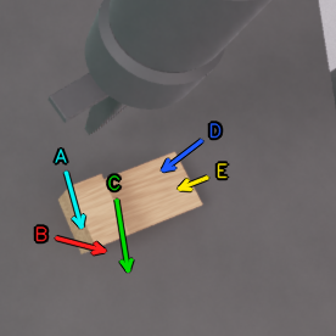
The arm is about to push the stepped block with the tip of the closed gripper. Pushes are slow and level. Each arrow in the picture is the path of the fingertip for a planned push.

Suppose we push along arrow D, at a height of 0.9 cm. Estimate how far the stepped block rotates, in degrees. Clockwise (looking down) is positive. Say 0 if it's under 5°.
0
